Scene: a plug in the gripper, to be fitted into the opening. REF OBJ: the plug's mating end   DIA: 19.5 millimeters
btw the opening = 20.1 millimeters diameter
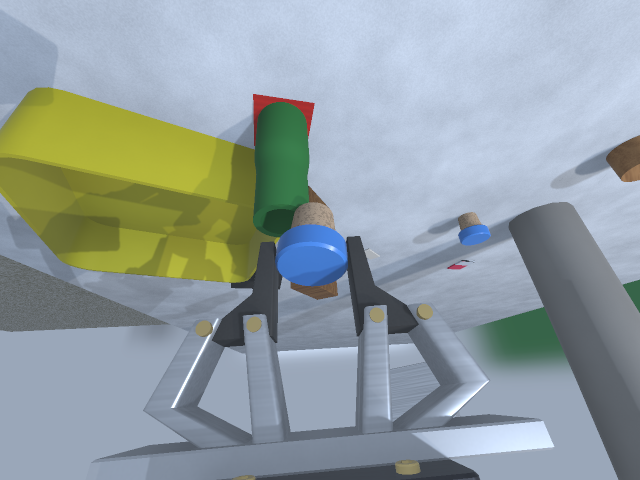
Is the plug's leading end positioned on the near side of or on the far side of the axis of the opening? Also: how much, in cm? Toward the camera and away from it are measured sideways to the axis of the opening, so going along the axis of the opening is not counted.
0.72 cm to the near side
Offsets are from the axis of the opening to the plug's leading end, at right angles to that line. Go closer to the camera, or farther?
Farther.
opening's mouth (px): [282, 222]
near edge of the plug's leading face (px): [314, 202]
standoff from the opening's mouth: 0.31 cm
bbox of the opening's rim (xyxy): [260, 208, 303, 234]
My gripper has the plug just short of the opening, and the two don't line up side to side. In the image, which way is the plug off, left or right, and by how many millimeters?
Right, 14.4 mm
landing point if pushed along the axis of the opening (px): [313, 212]
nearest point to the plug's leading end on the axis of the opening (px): [282, 227]
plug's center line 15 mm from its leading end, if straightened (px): [315, 246]
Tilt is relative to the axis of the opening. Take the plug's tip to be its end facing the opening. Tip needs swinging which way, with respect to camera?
Toward the camera.
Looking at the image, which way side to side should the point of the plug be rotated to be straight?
Left
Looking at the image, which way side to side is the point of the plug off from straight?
Right
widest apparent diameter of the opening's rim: 43 px
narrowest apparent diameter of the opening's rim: 25 px
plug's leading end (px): [313, 217]
